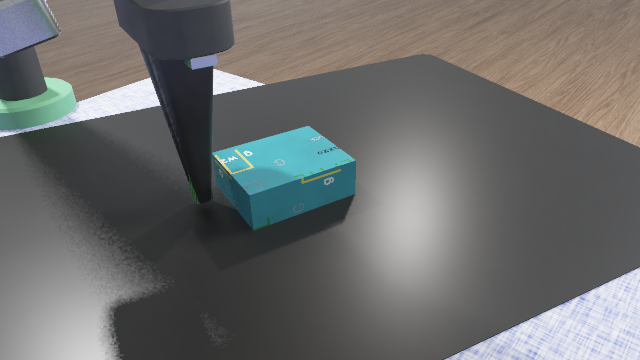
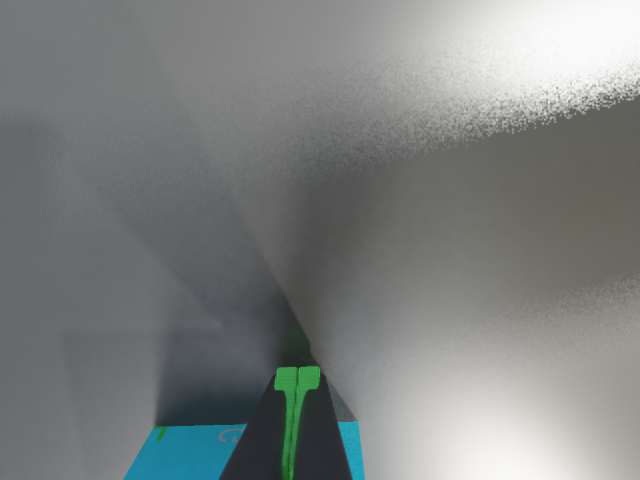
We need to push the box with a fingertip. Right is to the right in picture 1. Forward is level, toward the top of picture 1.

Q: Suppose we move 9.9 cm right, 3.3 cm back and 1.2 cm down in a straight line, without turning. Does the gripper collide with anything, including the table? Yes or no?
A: Yes
